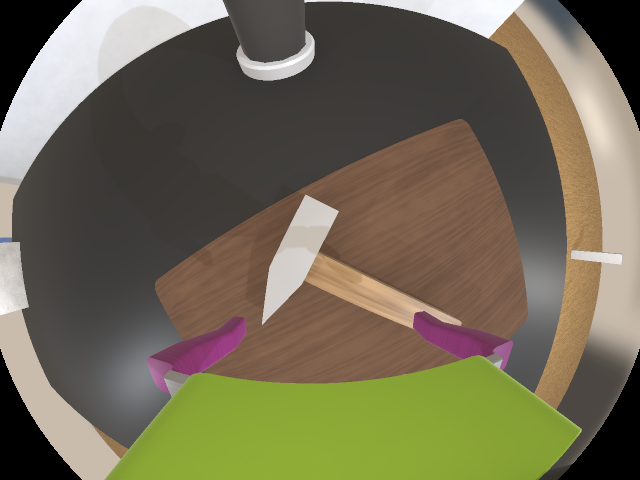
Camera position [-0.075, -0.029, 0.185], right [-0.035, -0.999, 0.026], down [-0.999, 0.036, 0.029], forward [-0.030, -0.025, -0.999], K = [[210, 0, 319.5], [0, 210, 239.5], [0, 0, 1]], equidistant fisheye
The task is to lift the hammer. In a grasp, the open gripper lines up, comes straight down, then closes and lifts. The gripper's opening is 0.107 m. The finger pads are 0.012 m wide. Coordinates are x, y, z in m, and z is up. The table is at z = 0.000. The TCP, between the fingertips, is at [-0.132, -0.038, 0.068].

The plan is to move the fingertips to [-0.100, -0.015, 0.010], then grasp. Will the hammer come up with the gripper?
Yes

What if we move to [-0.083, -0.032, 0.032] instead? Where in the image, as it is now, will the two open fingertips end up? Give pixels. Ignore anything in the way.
[247, 244] and [388, 243]

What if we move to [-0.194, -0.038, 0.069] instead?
[259, 398] and [403, 391]

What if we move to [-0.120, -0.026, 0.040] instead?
[241, 294] and [385, 293]

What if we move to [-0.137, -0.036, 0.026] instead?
[259, 310] and [389, 307]

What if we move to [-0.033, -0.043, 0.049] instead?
[254, 172] and [406, 174]

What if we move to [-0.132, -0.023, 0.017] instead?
[247, 301] and [372, 300]

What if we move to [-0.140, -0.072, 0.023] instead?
[304, 312] and [425, 304]
